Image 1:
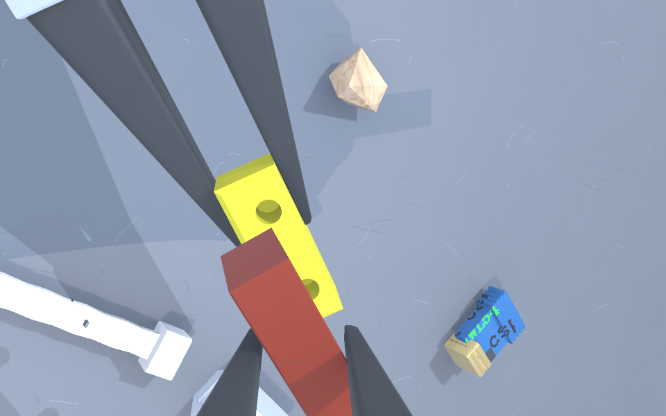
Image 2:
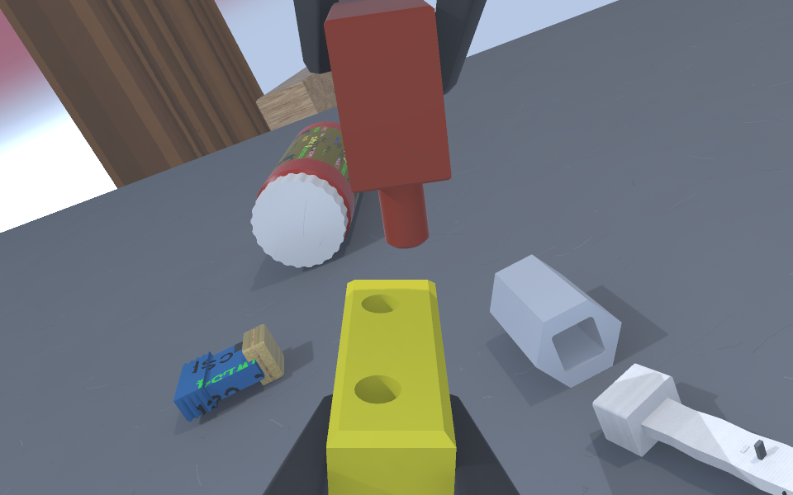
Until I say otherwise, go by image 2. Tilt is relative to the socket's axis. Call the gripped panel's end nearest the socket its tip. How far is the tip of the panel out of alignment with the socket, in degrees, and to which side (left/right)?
8 degrees, right
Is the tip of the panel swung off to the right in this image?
Yes.
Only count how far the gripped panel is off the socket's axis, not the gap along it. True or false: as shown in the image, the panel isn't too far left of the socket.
True
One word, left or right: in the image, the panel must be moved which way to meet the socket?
left
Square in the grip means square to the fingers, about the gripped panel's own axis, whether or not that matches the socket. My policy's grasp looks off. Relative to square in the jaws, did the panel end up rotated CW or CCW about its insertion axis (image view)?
CCW
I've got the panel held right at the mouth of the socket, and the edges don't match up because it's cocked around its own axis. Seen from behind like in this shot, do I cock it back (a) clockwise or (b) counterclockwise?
a
